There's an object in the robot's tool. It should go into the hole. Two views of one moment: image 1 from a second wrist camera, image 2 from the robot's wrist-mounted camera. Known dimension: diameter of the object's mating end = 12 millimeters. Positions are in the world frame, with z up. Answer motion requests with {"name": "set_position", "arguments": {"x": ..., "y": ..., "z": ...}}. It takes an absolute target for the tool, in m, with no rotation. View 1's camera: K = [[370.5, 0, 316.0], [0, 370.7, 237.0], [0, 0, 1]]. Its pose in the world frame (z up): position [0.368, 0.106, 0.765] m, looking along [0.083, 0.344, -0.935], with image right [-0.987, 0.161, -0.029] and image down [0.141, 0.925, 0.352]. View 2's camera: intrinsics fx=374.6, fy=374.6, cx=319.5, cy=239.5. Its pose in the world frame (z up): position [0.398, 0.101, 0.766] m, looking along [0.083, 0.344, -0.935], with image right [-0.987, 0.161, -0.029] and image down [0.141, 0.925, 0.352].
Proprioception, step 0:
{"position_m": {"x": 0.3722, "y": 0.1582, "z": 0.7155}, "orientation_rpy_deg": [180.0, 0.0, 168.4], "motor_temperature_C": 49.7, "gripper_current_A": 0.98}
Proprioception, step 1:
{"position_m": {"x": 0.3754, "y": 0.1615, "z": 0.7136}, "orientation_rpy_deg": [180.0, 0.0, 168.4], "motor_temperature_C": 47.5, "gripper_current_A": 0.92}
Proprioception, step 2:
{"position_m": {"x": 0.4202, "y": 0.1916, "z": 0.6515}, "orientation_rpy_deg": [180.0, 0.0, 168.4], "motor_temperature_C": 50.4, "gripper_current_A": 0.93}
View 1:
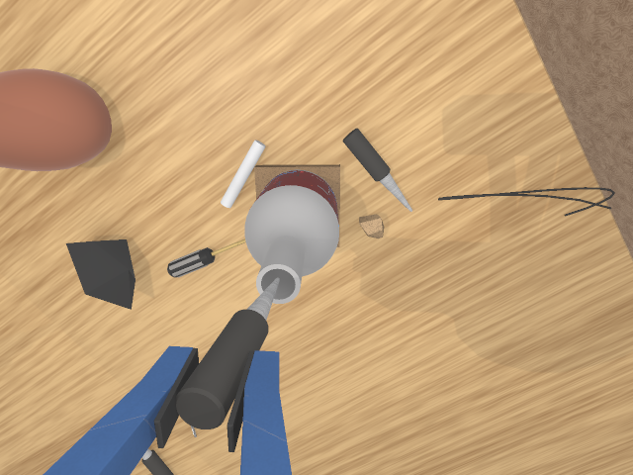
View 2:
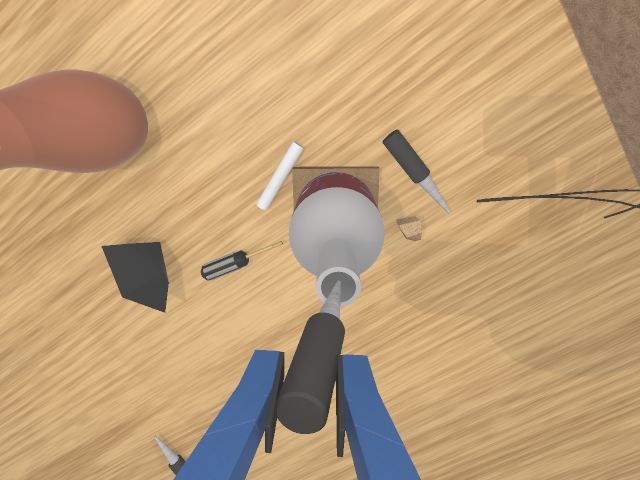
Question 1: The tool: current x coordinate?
0.4202 m

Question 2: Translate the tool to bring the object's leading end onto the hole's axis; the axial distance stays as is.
{"name": "set_position", "arguments": {"x": 0.4210, "y": 0.1955, "z": 0.6515}}

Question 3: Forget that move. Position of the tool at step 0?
{"x": 0.3722, "y": 0.1582, "z": 0.7155}

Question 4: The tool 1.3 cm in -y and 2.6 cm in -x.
{"name": "set_position", "arguments": {"x": 0.3942, "y": 0.1786, "z": 0.6515}}
